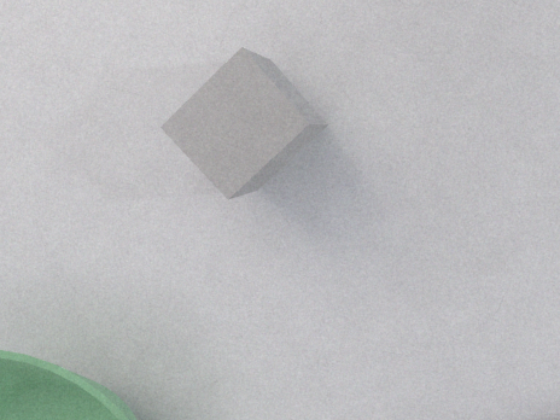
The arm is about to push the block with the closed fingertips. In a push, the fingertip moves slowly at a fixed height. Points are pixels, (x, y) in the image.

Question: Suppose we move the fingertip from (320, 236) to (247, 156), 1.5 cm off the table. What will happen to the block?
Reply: It slides, and turns clockwise by about 40° (seen from above).
